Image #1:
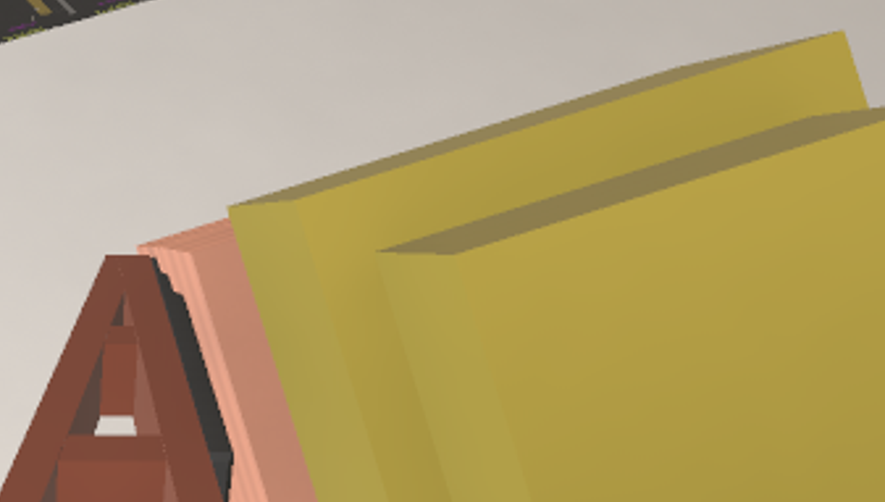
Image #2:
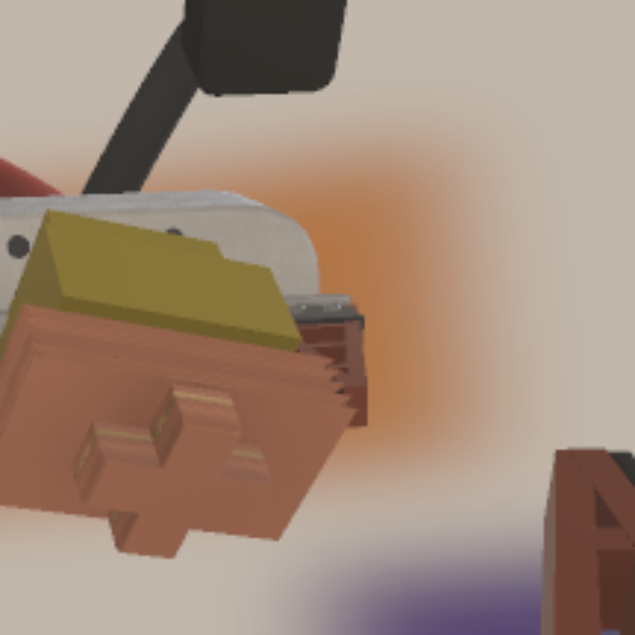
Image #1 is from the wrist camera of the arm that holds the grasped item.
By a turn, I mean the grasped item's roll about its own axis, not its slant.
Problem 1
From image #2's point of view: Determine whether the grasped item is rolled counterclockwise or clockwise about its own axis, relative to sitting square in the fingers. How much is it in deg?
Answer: Clockwise, 17 degrees
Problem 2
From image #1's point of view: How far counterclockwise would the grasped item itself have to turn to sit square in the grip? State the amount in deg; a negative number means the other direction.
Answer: -17
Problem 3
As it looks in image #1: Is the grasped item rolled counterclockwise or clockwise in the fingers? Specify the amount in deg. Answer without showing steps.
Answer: Counterclockwise, 17 degrees
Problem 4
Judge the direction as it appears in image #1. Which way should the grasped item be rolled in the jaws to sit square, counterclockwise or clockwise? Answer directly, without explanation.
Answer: Clockwise
